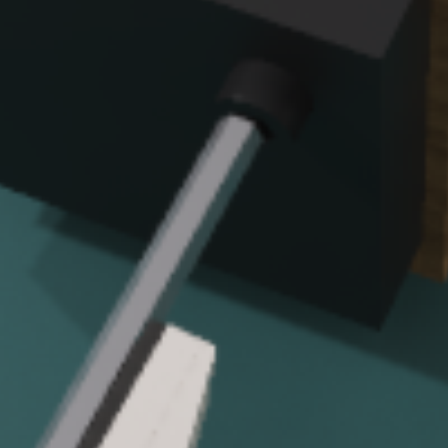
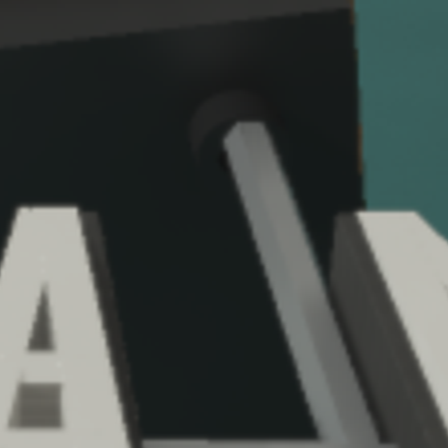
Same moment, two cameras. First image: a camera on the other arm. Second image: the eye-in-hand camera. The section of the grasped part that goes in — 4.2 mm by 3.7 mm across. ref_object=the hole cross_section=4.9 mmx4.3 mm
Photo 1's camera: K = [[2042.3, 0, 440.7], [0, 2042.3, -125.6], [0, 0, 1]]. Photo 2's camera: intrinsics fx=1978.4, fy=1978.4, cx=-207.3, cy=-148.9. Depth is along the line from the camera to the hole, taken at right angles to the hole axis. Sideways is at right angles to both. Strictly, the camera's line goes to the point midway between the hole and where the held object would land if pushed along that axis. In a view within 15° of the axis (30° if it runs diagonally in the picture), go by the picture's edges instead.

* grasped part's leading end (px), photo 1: [242, 127]
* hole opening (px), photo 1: [251, 128]
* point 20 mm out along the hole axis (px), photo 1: [151, 310]
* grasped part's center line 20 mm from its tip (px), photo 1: [140, 312]
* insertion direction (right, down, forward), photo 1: [0.37, -0.71, 0.60]
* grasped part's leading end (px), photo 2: [247, 139]
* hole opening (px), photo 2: [244, 157]
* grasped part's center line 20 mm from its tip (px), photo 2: [292, 268]
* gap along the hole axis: 1.8 mm
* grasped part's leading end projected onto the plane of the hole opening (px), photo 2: [244, 129]
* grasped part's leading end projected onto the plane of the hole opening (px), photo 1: [251, 111]

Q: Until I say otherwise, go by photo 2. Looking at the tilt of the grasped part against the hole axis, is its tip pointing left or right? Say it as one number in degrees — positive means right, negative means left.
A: 0

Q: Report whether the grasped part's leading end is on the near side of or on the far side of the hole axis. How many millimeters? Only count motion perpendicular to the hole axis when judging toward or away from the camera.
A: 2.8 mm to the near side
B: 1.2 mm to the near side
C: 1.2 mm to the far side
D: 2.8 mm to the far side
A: A

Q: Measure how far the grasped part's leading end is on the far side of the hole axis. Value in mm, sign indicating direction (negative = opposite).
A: -2.8

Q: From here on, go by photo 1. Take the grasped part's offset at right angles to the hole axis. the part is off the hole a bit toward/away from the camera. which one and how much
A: toward, 2.8 mm
